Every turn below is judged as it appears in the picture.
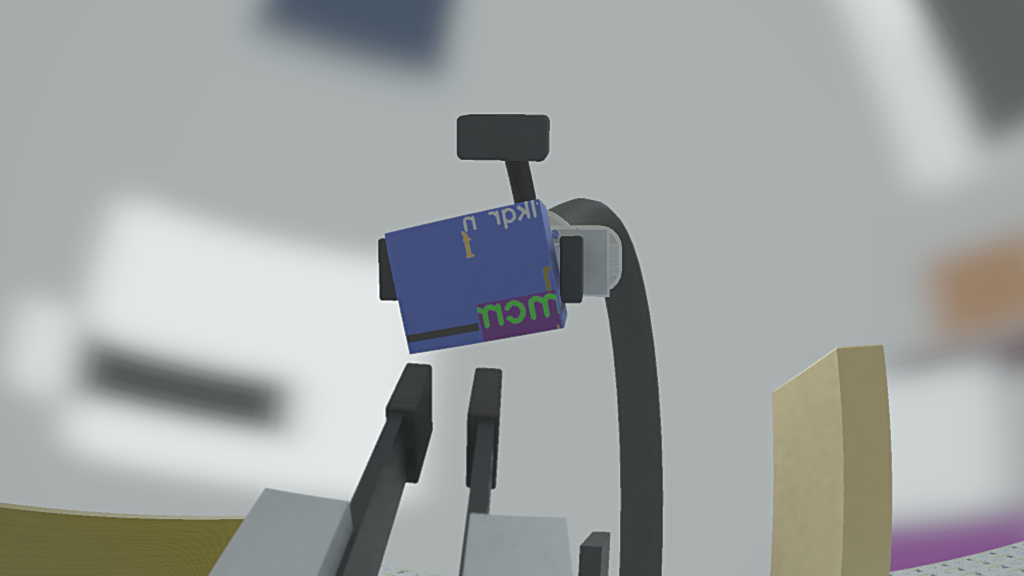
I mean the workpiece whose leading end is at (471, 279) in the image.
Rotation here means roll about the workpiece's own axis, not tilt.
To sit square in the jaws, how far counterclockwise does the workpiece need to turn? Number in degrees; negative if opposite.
-11
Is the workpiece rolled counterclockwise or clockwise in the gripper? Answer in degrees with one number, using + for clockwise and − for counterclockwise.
-11
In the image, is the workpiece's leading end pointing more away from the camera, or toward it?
Toward
